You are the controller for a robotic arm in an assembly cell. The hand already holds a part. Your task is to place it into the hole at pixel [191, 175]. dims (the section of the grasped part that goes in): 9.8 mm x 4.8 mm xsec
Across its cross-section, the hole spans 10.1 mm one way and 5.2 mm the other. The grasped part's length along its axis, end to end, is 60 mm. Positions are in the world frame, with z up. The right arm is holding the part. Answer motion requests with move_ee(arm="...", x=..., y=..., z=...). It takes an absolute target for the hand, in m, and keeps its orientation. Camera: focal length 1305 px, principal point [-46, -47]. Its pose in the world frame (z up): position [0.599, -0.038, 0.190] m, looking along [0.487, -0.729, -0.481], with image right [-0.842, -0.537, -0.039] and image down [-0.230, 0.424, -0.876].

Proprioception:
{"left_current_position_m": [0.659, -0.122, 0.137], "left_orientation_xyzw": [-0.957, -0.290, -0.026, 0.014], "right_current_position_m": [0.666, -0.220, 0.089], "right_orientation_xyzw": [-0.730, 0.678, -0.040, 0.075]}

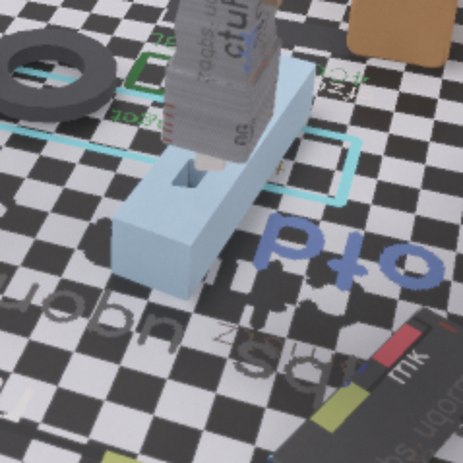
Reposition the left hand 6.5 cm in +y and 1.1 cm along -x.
move_ee(arm="left", x=0.648, y=-0.057, z=0.137)

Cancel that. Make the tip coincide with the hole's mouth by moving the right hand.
move_ee(arm="right", x=0.681, y=-0.247, z=0.061)
